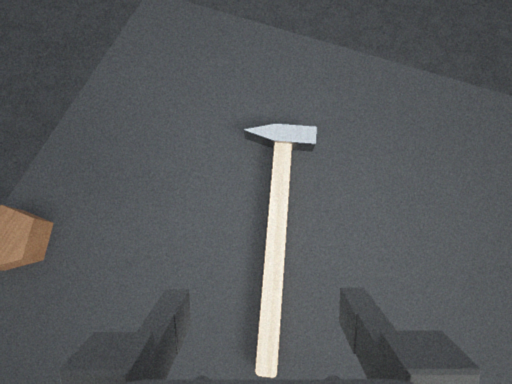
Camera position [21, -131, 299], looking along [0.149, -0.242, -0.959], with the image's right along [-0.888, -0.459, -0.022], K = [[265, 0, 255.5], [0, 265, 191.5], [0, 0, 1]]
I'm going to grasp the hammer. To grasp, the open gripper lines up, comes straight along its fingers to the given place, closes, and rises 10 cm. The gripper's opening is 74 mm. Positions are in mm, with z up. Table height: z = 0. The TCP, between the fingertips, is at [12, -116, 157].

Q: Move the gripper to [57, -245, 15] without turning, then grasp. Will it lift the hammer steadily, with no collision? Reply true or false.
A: true

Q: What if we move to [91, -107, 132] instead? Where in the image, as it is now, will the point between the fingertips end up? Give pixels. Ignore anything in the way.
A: [144, 251]

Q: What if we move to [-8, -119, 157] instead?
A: [304, 320]

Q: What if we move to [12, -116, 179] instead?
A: [264, 312]

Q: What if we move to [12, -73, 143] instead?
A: [225, 383]

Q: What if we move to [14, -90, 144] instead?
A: [238, 349]

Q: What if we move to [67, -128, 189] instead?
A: [161, 223]

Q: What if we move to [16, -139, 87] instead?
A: [272, 263]
